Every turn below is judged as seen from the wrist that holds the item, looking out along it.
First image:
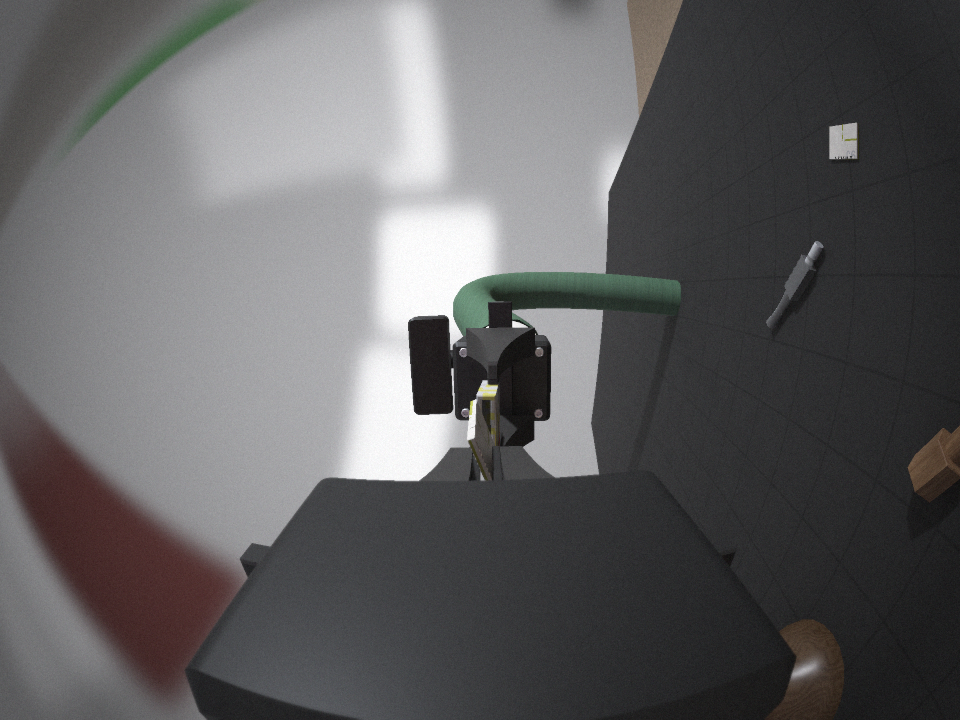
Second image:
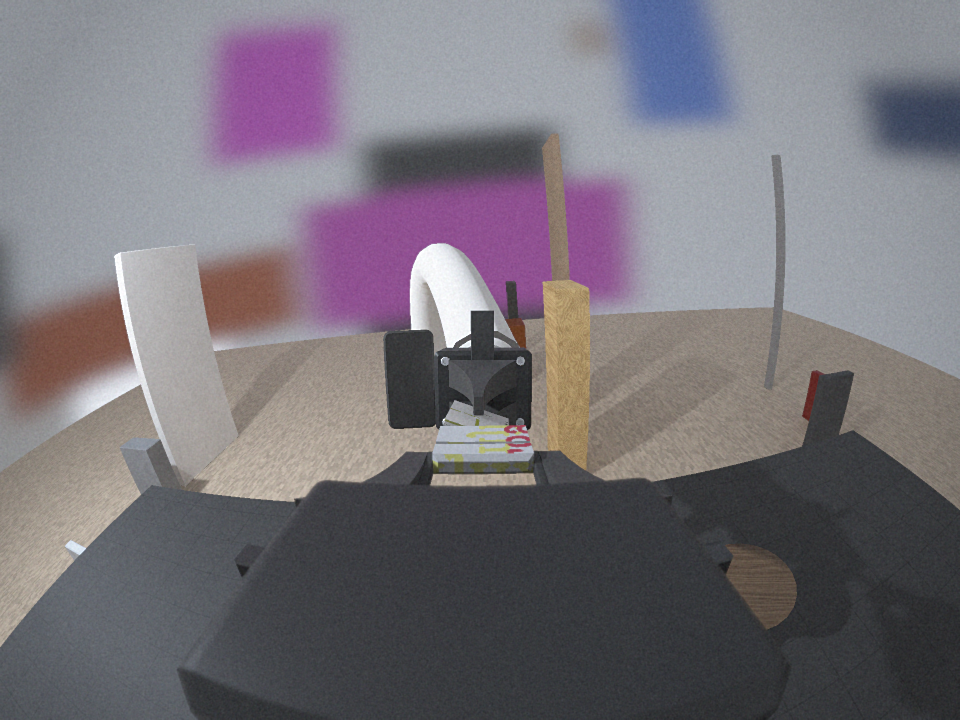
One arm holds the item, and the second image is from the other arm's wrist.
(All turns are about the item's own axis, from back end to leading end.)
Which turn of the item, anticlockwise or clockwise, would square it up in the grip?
clockwise

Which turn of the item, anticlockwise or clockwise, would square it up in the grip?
clockwise
